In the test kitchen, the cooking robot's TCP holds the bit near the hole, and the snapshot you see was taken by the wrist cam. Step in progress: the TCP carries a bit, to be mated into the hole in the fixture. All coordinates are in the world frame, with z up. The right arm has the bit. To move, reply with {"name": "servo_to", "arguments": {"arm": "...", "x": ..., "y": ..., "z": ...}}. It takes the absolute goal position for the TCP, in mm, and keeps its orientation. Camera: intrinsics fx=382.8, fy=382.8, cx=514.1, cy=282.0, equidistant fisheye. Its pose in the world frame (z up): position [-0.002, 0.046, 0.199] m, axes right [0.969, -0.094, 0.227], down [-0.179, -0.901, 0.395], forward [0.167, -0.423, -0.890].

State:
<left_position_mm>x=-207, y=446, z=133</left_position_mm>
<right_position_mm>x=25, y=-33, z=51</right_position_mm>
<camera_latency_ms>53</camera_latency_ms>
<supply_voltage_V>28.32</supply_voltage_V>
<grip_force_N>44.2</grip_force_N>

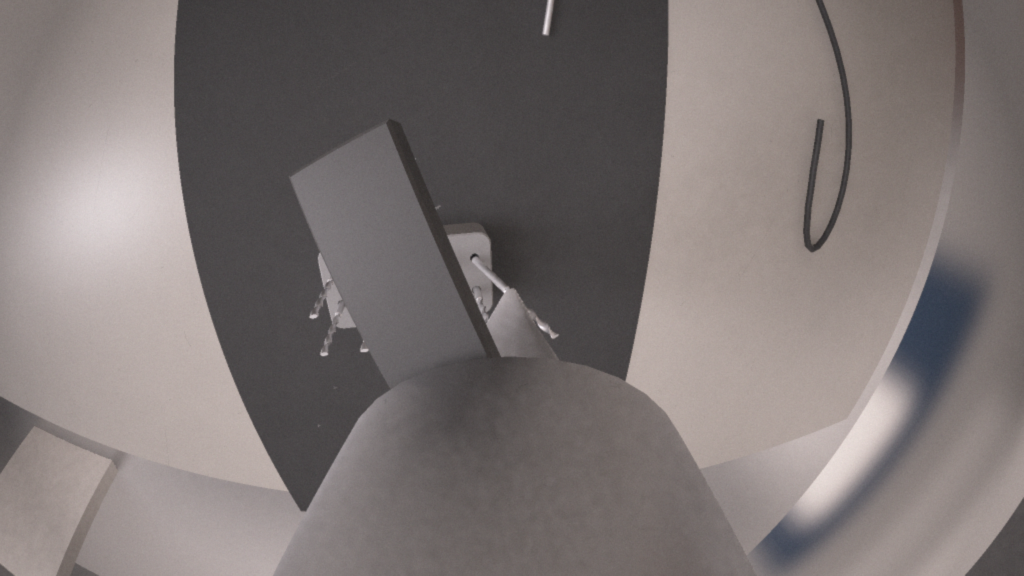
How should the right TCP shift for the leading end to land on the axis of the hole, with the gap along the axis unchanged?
{"name": "servo_to", "arguments": {"arm": "right", "x": 25, "y": -33, "z": 51}}

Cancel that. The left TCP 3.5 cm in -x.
{"name": "servo_to", "arguments": {"arm": "left", "x": -242, "y": 446, "z": 133}}

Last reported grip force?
44.2 N
